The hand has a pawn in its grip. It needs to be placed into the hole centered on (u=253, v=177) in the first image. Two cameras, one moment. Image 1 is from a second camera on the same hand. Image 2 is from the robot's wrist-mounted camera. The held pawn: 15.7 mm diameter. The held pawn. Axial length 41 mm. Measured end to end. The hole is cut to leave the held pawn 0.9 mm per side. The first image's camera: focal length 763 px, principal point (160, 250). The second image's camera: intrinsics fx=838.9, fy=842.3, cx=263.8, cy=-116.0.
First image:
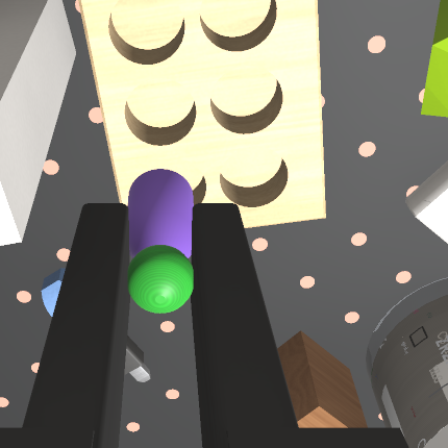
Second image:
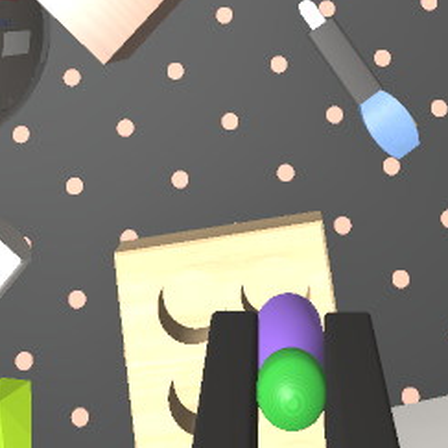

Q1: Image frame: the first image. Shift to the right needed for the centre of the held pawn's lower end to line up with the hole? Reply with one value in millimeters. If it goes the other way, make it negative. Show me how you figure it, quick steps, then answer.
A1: Leading end at (160, 196), hole at (253, 177)
Gap along the axis ≈ 11.7 mm
Pushed straight in, it lands at (160, 174)
Its miss has a component of 92.2 px to the left
Scale that way ≈ 3.92 px/mm
Offset = 92.2 / 3.92 = 23.5 mm
Final answer: 23.5
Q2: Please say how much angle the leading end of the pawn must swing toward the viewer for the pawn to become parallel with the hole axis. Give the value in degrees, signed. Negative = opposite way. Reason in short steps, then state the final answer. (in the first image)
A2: If it were straight, the pawn would be seen about 29° from end-on
It's seen about 29° from end-on
Its back end leans 29 - 29 = 0°
Final answer: 0
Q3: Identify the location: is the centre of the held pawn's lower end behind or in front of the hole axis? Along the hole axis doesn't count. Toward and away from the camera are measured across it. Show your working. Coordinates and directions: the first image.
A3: The first image: leading end at (160, 196), hole at (253, 177)
The second image: leading end at (288, 327), hole at (192, 306)
Let g be the gap along the axis, d the offset away from the first image's camera, and s the offset to the right in the first image
s ≈ -23.5 mm
In the first image it looks -0.6 mm out along the axis: 0.47 g + 0.88 d + 0.11 s = -0.6
In the second image it looks -2.1 mm out along the axis: 0.31 g - 0.87 d + 0.39 s = -2.1
Solving: g = 11.7 mm, d = -4.0 mm
Final answer: In front
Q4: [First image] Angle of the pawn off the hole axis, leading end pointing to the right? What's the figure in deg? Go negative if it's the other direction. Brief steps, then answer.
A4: Leading end at (160, 196)
30 mm back along its center line: (160, 267)
If it were straight, that would be at (160, 265)
The difference has a component of 0.4 px to the left
At about 4.76 px/mm, that's 0.4 / 4.76 = 0.1 mm
Its back end leans asin(0.1 / 30) = 0° that way
Final answer: 0
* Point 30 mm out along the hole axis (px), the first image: (267, 239)
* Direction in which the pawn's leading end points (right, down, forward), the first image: [0.00, -0.55, 0.83]
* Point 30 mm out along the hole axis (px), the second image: (178, 353)
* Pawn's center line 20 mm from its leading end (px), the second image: (290, 360)
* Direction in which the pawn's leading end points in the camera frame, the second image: [0.01, 0.18, 0.98]
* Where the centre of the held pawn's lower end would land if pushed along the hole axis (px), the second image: (287, 311)
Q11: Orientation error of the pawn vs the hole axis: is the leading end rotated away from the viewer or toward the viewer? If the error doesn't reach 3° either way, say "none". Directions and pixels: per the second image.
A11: none
